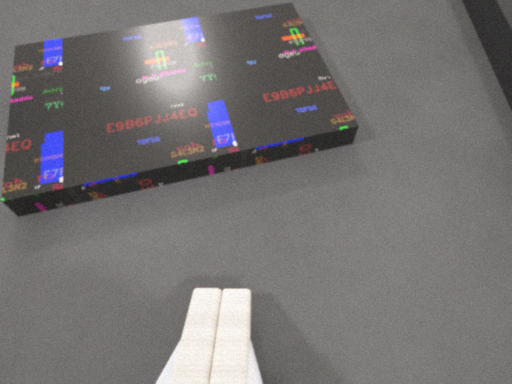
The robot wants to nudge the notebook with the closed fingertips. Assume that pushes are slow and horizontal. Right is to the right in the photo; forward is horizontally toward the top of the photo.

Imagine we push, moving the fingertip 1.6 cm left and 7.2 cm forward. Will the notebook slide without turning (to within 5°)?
Yes.
